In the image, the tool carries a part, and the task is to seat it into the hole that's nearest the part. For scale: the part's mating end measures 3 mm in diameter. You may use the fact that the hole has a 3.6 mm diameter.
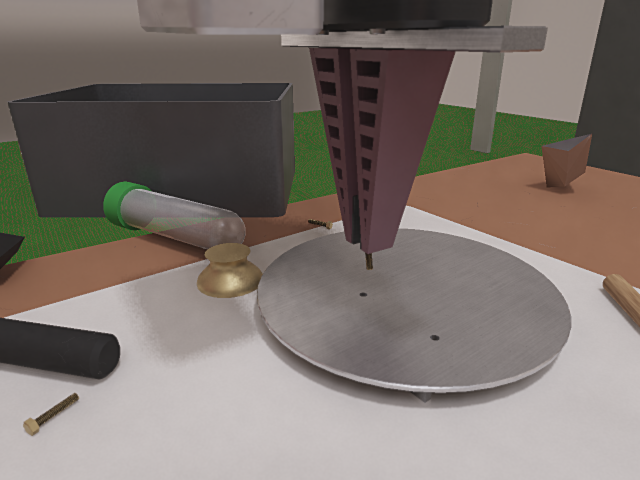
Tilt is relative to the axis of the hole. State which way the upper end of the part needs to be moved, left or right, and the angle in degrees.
Right, 6 degrees
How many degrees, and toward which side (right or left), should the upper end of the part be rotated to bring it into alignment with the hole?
6° to the right
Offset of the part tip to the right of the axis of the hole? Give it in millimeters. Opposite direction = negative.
2.3
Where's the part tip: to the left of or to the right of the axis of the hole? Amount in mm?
Right, 2.3 mm
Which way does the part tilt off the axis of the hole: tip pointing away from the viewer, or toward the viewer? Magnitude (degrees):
Hard to tell from this view: probably between 5 degrees toward and 24 degrees away. A closer look or another angle would help.
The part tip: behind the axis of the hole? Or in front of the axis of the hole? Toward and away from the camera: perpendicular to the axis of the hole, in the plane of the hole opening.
Behind
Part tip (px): (369, 268)
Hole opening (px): (363, 294)
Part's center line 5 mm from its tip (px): (368, 258)
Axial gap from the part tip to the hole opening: 12.1 mm
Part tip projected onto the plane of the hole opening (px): (368, 292)
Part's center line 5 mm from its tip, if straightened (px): (370, 258)
